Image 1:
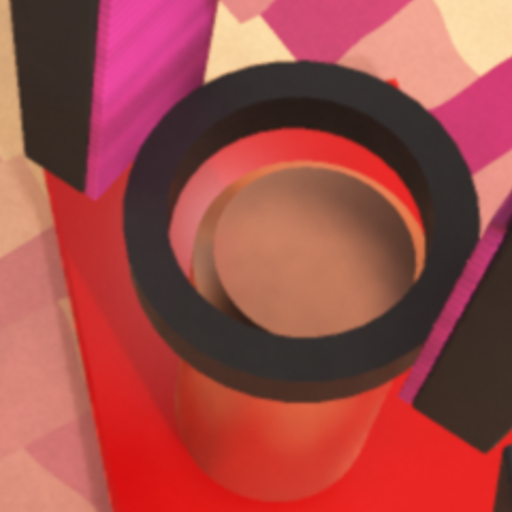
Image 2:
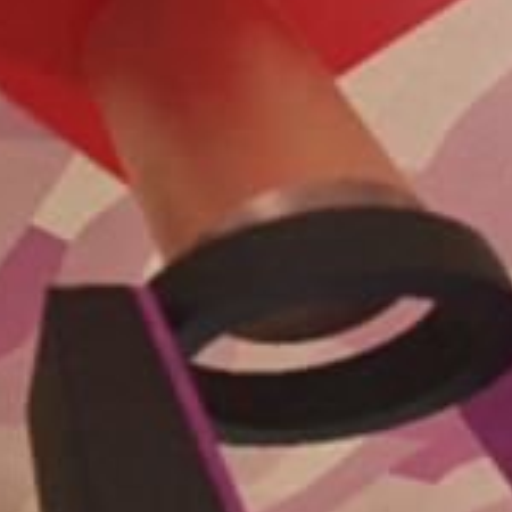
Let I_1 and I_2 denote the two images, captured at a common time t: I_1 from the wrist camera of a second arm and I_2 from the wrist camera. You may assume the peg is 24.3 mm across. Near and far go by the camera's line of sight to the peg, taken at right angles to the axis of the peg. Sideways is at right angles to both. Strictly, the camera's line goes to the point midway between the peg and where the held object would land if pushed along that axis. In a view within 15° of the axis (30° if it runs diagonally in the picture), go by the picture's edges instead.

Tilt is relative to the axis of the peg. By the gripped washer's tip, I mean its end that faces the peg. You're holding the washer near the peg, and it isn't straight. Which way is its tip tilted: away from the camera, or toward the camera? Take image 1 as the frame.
away

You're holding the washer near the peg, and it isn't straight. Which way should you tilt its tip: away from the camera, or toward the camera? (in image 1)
toward

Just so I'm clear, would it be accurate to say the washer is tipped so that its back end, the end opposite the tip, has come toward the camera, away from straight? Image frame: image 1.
Yes

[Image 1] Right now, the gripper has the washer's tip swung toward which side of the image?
Right

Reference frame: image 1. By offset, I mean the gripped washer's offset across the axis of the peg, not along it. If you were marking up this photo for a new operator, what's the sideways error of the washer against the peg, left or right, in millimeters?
Left, 2.1 mm

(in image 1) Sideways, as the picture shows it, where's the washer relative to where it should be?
Too far left
